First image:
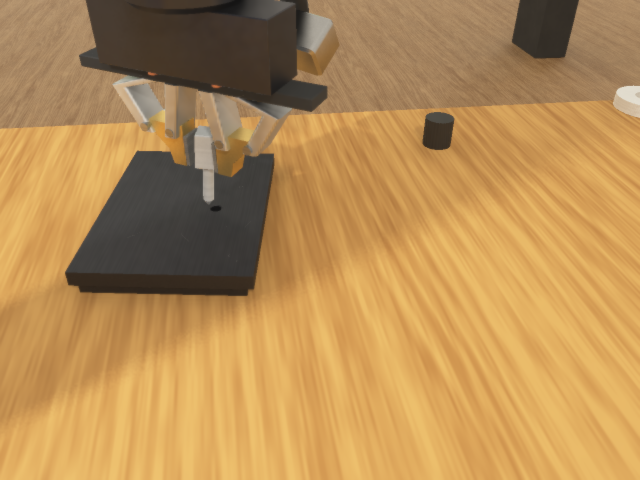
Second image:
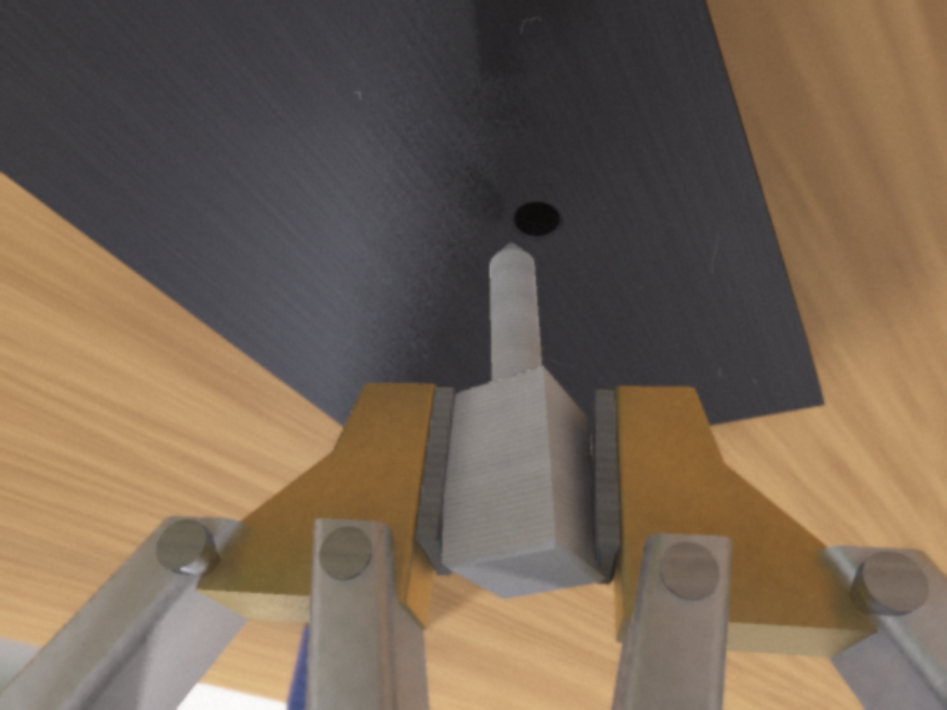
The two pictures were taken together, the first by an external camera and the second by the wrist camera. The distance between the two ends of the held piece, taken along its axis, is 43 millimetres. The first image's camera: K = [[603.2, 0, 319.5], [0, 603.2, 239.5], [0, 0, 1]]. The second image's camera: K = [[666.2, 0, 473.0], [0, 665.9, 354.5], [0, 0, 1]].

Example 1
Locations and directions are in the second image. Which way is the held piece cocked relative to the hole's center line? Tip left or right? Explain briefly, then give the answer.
Tip at (511, 246)
30 mm back along its center line: (520, 452)
If it were straight, that would be at (494, 452)
The difference has a component of 26.5 px right
At about 9.73 px/mm, that's 26.5 / 9.73 = 2.7 mm
Its back end leans asin(2.7 / 30) = 5° that way, so its tip points left
Answer: Left

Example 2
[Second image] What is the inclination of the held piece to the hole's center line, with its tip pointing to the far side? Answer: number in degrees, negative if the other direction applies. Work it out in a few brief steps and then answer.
If it were straight, the held piece would be seen about 45° from end-on
It's seen about 44° from end-on
Its back end leans 45 - 44 = 1° to the near side, so its tip points to the far side
Answer: 1

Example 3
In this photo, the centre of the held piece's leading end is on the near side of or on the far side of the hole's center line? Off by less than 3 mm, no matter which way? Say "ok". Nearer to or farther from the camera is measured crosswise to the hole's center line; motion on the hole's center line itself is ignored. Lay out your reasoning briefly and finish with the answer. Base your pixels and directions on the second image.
The second image: tip at (511, 246), hole at (536, 221)
The first image: tip at (208, 203), hole at (216, 208)
Let g be the gap along the axis, d the offset away from the second image's camera, and s the offset to the right in the second image
s ≈ -3.0 mm
In the second image it looks 3.2 mm out along the axis: 0.68 g + 0.74 d + 0.02 s = 3.2
In the first image it looks 2.6 mm out along the axis: 0.86 g - 0.39 d - 0.34 s = 2.6
Solving: g = 2.7 mm, d = 1.9 mm
Answer: ok

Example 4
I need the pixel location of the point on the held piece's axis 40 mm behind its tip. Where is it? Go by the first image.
(207, 136)

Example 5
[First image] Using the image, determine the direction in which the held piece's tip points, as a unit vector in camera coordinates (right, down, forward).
[-0.10, 0.80, 0.60]

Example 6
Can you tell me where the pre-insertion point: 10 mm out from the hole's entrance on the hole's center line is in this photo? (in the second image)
(533, 278)

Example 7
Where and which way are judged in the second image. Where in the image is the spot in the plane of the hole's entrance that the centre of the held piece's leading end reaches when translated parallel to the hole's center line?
(512, 231)

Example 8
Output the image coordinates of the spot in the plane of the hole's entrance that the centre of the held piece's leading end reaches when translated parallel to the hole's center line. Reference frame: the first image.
(209, 208)

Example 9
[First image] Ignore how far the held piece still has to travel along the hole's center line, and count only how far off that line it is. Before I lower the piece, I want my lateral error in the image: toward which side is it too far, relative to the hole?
The left.

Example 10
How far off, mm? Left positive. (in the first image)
3.6 mm
